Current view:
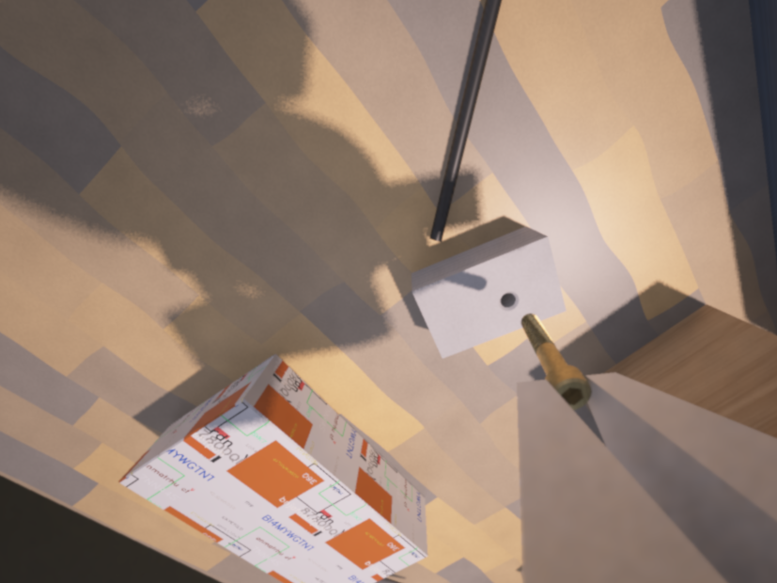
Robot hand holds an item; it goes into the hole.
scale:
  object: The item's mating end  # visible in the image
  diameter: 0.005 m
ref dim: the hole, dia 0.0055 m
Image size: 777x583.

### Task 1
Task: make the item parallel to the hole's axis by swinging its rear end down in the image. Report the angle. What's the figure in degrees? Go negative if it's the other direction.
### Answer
-1
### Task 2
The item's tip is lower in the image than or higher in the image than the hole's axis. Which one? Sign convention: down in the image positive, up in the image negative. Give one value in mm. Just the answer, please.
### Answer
-2.6
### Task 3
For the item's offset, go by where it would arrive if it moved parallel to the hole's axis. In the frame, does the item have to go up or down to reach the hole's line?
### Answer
It has to go down in the frame.
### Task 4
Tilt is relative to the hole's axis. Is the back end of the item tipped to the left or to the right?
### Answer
left
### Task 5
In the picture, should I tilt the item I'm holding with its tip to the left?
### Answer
Yes
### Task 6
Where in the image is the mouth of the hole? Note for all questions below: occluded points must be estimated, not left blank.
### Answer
x=508, y=301
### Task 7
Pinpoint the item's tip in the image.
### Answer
x=529, y=320
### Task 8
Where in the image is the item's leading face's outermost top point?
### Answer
x=530, y=313
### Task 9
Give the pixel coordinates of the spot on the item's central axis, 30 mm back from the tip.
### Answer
x=564, y=383
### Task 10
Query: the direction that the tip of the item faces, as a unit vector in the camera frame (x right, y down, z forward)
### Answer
[0.00, -0.43, 0.90]
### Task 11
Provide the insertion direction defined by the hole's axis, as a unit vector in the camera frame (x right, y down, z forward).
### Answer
[-0.08, -0.42, 0.91]
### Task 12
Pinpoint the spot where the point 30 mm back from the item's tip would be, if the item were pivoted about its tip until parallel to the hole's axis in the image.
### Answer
x=577, y=381
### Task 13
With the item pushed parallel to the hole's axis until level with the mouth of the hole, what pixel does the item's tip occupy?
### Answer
x=507, y=294
